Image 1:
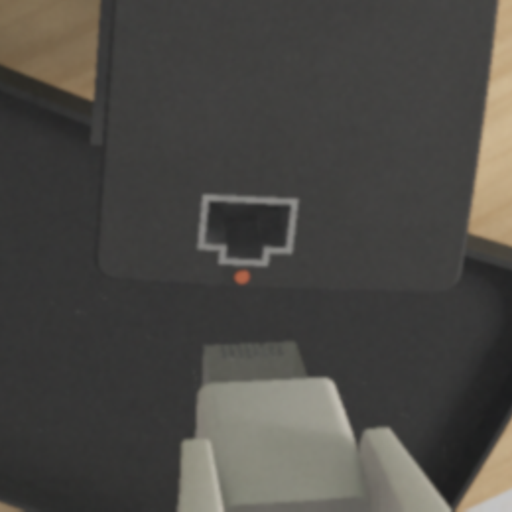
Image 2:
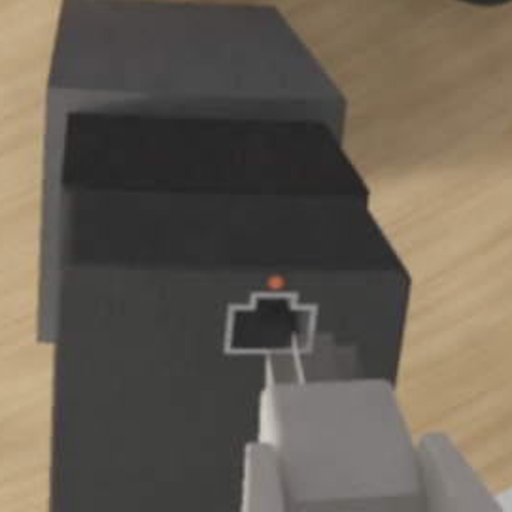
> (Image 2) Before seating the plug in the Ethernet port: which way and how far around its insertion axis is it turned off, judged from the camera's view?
counterclockwise 4°
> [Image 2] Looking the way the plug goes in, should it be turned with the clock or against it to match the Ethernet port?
With it
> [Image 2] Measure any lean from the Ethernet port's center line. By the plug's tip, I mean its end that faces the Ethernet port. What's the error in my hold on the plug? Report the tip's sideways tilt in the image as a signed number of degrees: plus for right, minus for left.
3°
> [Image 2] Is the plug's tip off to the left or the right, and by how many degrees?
The right, 3°
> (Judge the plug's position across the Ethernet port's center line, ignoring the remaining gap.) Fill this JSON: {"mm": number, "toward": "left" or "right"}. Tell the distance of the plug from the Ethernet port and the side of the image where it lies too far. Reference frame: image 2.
{"mm": 3.6, "toward": "right"}
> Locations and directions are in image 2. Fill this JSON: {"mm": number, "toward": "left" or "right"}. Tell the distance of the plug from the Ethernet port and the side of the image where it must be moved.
{"mm": 3.6, "toward": "left"}
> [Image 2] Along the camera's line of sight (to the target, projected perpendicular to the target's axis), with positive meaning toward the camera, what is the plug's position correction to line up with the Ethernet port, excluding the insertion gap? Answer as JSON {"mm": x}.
{"mm": -7.8}
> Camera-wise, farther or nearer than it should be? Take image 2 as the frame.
Nearer
